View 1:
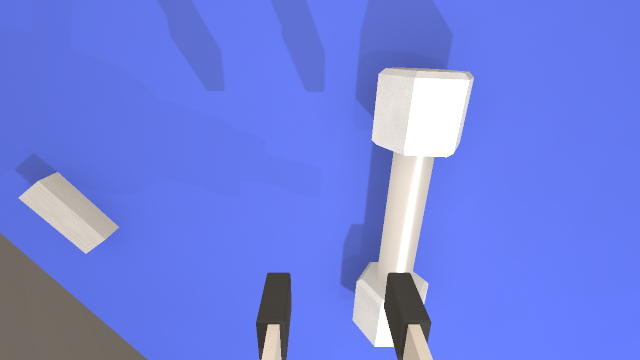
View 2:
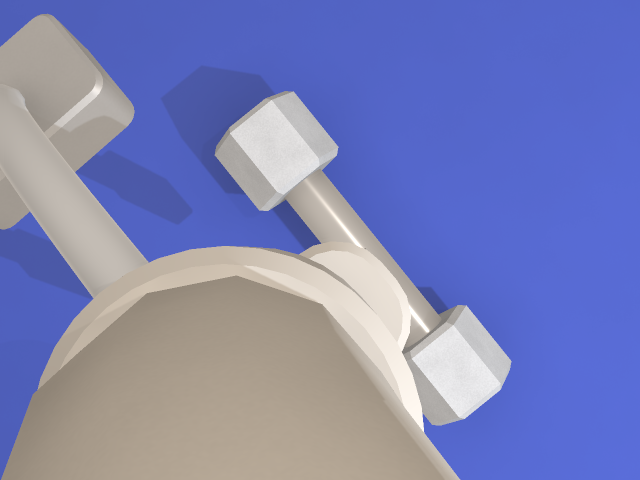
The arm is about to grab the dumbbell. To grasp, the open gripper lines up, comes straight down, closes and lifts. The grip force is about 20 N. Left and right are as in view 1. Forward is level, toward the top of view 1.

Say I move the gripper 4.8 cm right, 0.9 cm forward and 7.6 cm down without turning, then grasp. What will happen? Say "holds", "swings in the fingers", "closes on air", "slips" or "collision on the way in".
holds

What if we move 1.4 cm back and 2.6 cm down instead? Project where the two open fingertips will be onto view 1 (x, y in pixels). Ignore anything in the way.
(295, 277) and (373, 277)

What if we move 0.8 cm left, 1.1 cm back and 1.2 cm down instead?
(276, 290) and (361, 290)
